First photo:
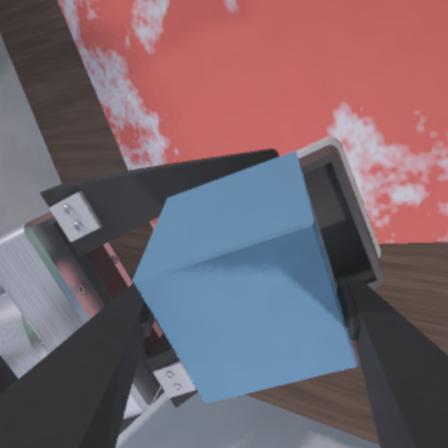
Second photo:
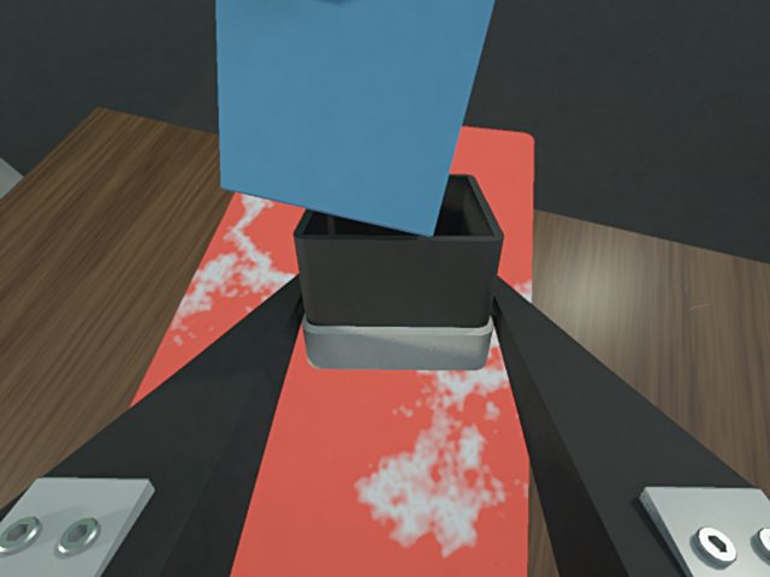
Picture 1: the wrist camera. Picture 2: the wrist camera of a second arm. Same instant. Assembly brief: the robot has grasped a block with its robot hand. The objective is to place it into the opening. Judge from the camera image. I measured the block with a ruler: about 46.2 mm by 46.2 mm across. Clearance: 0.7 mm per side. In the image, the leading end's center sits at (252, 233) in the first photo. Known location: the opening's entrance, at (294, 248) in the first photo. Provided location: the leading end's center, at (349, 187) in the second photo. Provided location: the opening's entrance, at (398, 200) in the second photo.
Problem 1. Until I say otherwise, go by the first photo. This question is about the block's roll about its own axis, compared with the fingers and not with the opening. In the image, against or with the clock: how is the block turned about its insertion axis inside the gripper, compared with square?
against the clock
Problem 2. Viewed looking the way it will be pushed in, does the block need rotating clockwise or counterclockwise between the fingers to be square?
clockwise
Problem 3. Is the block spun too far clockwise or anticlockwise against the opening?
clockwise
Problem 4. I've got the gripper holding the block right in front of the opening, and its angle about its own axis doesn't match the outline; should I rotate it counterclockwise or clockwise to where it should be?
Rotate it 6.3° counterclockwise.
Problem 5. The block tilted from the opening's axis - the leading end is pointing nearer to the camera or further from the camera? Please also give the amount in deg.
5.3° nearer
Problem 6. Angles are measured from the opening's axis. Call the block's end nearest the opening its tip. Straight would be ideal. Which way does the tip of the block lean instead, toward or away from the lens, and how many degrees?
Toward the lens, 5.3°
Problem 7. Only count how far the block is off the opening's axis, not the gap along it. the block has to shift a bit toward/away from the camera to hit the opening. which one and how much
away, 2.7 mm
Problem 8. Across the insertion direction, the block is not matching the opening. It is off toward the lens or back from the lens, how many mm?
Toward the lens, 2.7 mm.
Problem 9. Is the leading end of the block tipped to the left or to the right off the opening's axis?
Left
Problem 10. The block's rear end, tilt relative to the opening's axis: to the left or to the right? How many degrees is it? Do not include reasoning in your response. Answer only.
10.4° right
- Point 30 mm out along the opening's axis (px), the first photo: (287, 279)
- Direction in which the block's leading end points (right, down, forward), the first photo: [0.04, -0.57, 0.82]
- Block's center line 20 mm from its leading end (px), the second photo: (361, 106)
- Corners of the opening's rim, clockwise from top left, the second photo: (331, 174), (467, 175), (494, 236), (302, 234)
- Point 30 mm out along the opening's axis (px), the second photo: (399, 87)
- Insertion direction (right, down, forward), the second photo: [0.00, 0.83, 0.56]
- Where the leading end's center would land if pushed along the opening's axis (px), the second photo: (351, 213)
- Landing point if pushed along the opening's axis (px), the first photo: (255, 227)
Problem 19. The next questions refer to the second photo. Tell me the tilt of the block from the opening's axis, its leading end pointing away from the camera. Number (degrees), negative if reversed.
-3.5
